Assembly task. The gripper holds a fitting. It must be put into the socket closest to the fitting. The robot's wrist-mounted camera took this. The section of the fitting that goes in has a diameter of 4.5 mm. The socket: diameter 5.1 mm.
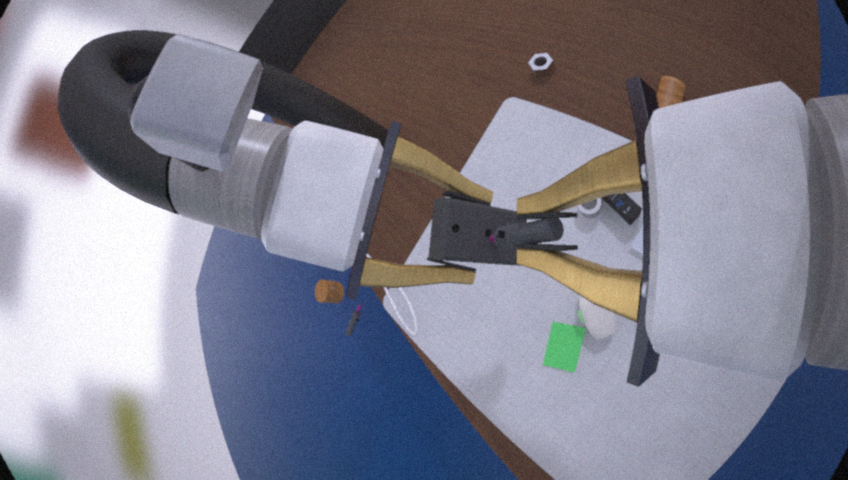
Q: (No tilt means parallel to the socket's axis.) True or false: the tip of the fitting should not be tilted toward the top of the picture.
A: False

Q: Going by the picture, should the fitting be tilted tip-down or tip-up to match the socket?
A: tip-up

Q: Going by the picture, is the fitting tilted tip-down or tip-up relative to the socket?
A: tip-down

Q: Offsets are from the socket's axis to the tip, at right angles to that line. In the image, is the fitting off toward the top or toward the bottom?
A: Bottom

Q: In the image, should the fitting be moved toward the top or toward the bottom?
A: Top

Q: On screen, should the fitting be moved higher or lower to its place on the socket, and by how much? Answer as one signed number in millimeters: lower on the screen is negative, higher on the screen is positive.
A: +3.8 mm

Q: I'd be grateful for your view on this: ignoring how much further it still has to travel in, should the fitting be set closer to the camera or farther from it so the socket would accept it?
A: closer

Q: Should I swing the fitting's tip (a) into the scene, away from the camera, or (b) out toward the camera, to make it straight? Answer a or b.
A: b

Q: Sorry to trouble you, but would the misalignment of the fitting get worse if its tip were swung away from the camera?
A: Yes

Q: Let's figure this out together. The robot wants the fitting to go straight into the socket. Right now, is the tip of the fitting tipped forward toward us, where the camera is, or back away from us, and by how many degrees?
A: Back away from us, 8 degrees.
